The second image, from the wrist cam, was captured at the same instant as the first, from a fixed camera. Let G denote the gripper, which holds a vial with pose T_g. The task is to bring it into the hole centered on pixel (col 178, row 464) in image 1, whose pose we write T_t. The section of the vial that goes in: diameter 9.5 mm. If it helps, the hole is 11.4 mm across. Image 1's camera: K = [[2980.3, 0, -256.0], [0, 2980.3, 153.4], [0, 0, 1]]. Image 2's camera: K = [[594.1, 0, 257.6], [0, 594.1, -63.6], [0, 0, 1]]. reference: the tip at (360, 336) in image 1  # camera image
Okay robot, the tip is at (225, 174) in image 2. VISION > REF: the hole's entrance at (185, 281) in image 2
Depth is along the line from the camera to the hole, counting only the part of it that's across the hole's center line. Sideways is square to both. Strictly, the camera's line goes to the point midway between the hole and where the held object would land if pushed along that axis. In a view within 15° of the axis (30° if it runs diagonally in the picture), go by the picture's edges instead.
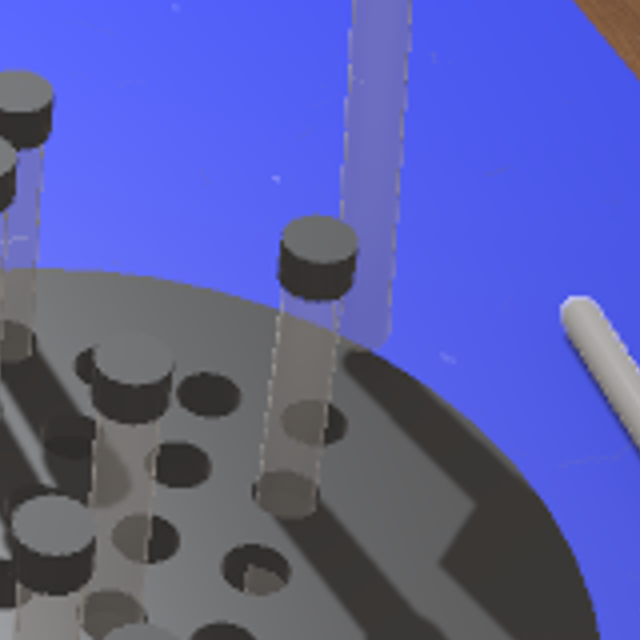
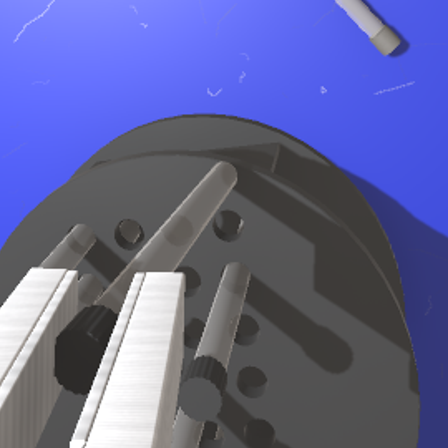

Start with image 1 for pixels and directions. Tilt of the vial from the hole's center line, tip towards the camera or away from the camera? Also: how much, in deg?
4° towards
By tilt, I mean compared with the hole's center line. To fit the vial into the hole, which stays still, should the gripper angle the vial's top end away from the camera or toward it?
Angle the top end 4 degrees toward the camera.
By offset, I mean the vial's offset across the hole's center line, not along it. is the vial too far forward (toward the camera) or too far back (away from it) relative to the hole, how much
too far back, 34 mm
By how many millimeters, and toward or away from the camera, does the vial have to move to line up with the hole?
34 mm toward the camera.
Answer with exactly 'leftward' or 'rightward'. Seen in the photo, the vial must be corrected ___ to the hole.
leftward
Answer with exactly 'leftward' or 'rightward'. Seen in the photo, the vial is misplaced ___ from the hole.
rightward
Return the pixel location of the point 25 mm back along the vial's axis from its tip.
(368, 219)
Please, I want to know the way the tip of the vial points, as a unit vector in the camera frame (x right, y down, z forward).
[0.06, 0.83, 0.55]
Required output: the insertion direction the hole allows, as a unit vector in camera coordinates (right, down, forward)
[0.02, 0.78, 0.62]
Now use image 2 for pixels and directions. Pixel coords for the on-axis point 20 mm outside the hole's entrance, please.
(170, 317)
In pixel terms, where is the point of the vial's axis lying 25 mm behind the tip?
(203, 202)
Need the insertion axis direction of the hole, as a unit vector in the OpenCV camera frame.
[0.13, -0.01, 0.99]
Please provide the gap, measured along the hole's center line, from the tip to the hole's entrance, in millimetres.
4
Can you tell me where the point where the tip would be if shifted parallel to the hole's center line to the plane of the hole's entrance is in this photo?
(227, 169)
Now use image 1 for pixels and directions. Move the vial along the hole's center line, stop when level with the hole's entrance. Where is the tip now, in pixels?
(358, 354)
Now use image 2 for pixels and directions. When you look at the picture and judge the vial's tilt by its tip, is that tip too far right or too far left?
The tip is too far right.
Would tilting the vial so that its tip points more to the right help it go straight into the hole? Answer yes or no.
no
